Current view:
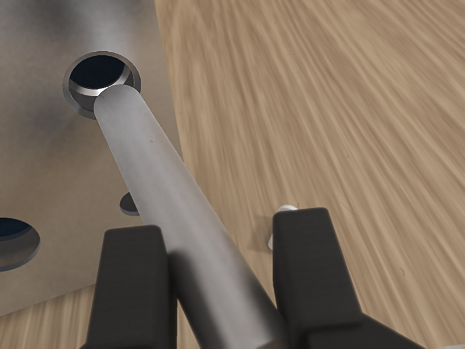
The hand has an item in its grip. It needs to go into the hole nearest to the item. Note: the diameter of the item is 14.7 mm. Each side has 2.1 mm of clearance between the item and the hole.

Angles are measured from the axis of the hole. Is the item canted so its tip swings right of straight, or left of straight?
Left
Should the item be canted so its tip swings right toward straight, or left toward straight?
Right
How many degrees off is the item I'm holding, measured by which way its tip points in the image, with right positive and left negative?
-5°
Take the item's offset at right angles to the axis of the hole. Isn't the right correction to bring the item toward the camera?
Yes
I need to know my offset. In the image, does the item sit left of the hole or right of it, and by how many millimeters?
Right of it, 2 mm
